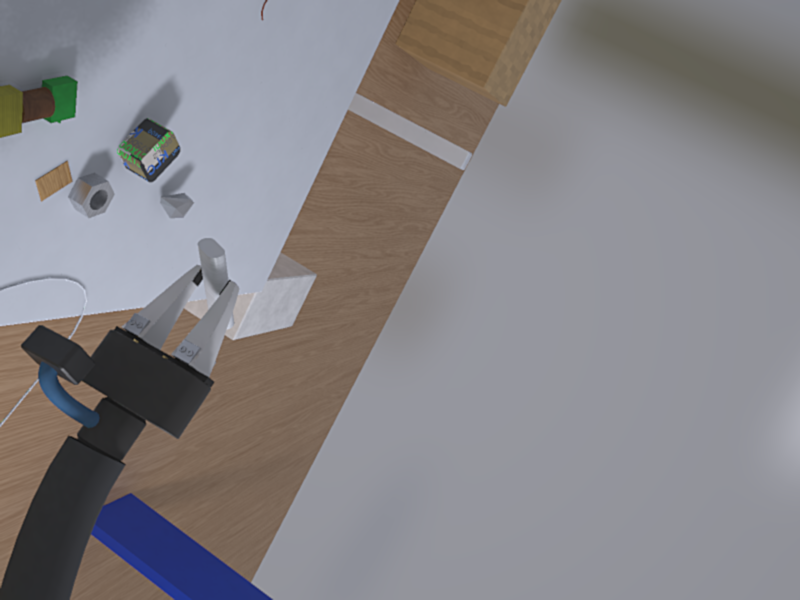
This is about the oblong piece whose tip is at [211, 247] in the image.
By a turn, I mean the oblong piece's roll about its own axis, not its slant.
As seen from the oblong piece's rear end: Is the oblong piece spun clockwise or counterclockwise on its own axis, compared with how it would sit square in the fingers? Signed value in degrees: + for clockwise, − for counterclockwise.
-18

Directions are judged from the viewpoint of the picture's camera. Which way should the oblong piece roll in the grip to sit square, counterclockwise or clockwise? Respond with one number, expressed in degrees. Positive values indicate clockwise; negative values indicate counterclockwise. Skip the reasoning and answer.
-18

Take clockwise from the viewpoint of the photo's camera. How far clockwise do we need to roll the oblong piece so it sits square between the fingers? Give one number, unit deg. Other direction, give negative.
-18

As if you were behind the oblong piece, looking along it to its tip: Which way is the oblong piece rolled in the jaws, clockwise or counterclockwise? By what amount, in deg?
Counterclockwise, 18°
